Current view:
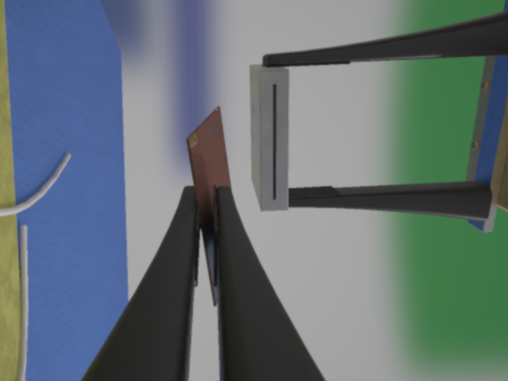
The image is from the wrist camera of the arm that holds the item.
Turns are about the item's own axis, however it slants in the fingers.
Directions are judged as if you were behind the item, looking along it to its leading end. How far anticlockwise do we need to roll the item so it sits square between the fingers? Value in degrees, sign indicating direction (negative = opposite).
-9.6

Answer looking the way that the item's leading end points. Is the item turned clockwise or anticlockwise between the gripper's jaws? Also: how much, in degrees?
9.6° anticlockwise

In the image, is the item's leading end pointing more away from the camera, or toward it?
Away
